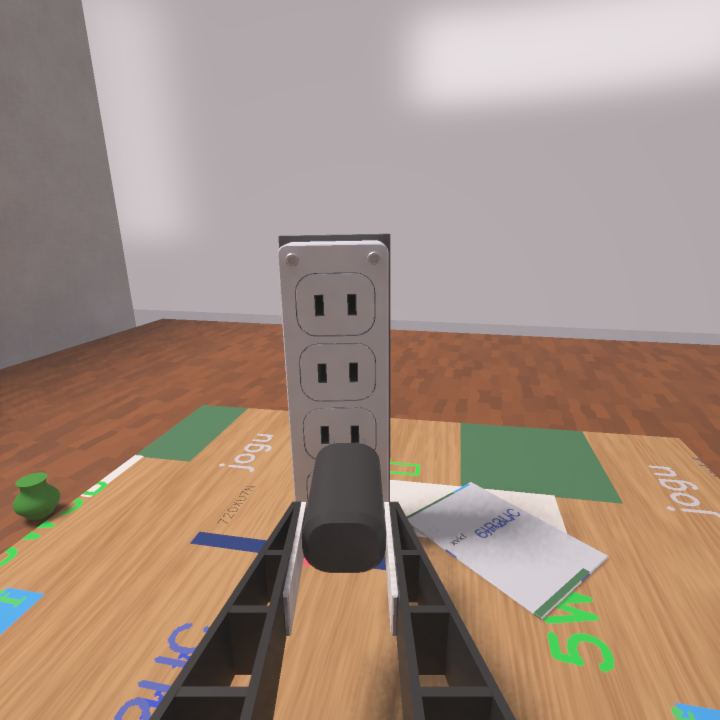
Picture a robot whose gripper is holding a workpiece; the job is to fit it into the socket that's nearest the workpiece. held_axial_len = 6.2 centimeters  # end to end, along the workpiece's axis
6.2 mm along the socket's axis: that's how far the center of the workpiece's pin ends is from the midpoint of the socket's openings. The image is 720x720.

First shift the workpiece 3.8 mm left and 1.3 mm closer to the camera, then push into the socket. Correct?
Yes. It's already straight, so go ahead.
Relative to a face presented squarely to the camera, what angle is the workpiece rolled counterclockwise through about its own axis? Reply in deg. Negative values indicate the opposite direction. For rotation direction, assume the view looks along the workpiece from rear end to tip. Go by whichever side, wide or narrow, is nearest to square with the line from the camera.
3
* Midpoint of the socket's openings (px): (340, 434)
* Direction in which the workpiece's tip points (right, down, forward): [0.00, -0.30, 0.95]
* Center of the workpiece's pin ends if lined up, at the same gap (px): (339, 441)
